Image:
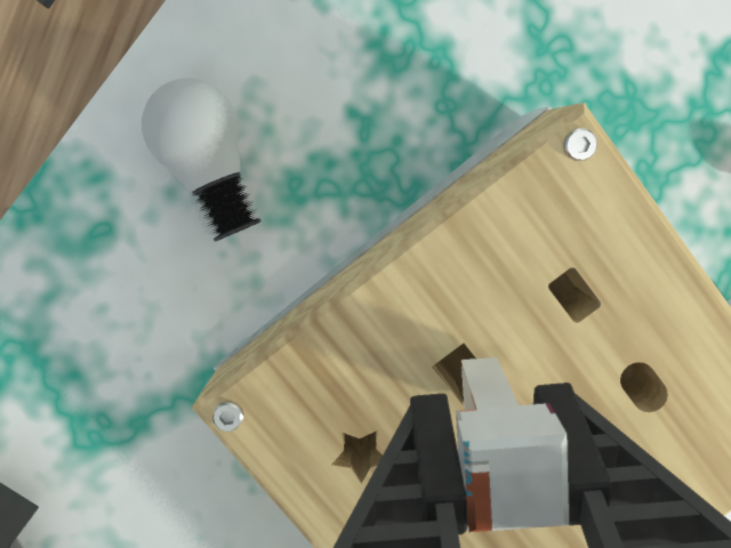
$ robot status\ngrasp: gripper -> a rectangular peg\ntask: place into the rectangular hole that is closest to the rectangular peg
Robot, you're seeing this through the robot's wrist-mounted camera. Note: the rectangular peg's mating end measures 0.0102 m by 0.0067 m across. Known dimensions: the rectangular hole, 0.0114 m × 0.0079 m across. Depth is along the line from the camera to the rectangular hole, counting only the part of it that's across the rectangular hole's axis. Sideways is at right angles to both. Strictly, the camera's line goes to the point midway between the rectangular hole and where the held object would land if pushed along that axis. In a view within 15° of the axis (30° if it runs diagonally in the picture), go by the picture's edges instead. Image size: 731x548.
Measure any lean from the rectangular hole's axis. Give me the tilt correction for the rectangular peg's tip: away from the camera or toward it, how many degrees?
Away from the camera, 3°

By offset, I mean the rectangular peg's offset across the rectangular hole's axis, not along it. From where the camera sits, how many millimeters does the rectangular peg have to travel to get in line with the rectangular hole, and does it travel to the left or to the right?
2.1 mm, to the left

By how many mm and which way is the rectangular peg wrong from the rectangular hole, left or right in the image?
2.1 mm right

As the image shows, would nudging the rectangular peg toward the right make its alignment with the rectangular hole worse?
Yes

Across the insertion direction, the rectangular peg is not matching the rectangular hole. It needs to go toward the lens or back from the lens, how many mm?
Toward the lens, 1.3 mm.

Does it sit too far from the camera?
Yes.

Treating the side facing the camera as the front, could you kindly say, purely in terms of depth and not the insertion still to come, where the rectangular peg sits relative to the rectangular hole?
Behind it

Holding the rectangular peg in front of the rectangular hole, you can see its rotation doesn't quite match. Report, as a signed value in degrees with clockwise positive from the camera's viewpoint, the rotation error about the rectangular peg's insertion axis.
+33 degrees

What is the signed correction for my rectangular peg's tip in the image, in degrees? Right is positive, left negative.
-2°

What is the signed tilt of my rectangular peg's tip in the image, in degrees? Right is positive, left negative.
2°

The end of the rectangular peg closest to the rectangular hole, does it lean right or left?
It leans right.
